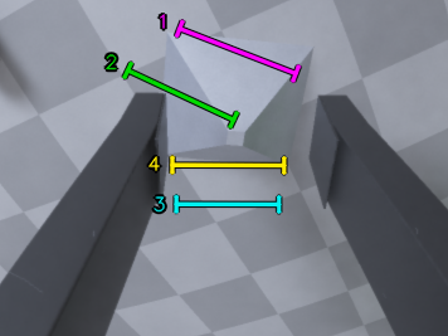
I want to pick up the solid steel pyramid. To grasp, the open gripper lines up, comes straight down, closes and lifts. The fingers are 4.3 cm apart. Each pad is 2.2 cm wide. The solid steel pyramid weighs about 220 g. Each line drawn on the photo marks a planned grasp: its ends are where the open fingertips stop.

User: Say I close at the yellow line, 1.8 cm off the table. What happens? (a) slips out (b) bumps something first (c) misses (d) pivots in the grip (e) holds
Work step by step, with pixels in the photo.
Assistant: Open fingertips: (172, 164) and (284, 165)
Way in: clear.
The fingers overlap it by 0.4 cm from their tips.
They meet a corner or a slope.
That's too steep for friction to hold.
Answer: a
